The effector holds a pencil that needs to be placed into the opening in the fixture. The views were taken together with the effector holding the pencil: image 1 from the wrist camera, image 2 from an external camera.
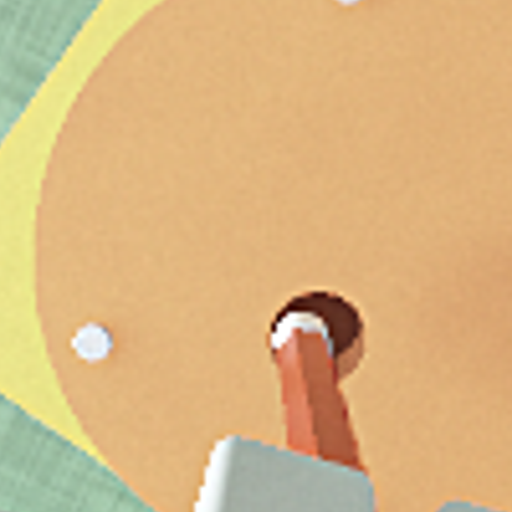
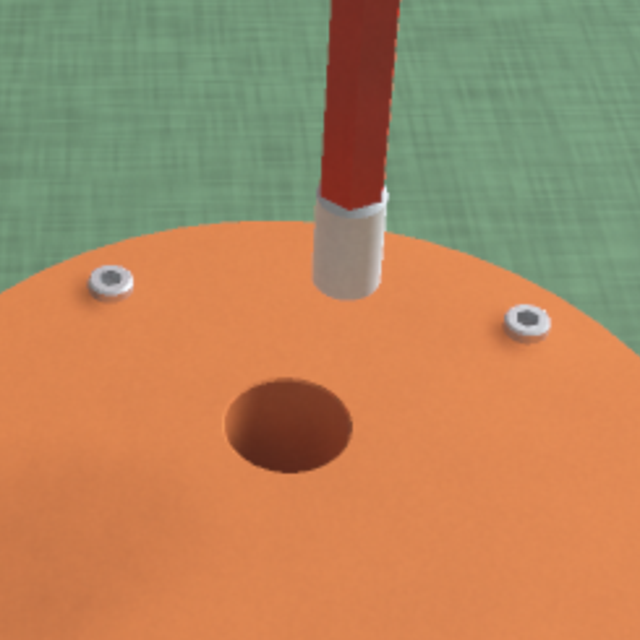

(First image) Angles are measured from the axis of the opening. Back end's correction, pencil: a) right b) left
b
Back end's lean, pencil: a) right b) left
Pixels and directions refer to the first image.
a
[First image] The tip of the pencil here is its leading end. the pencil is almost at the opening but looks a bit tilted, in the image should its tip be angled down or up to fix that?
its tip should be angled up.
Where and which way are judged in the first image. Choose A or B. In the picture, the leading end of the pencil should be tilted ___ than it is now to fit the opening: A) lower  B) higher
B
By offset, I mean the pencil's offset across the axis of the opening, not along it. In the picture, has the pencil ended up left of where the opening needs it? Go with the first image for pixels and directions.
Yes
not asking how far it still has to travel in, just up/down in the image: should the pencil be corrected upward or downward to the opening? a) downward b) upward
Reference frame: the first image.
a
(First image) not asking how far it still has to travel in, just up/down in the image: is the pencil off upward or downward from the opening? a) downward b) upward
b
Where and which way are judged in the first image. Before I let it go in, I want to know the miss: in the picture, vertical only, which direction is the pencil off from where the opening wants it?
Up
